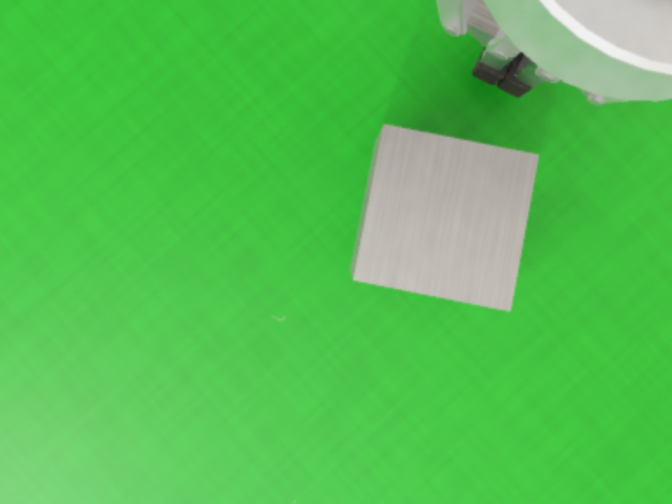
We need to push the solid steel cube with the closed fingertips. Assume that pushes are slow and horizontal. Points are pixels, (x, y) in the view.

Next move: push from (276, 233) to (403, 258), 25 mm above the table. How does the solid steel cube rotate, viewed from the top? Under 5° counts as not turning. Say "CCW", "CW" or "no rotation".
CCW
